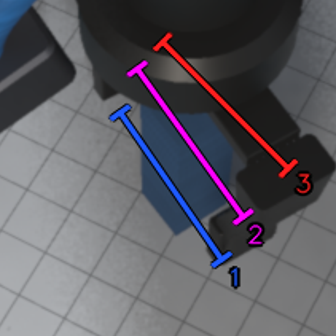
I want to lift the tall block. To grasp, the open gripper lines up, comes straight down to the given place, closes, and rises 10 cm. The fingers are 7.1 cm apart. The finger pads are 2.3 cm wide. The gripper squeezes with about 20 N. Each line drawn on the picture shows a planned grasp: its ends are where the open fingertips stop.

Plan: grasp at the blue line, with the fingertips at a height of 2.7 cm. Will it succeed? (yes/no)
yes
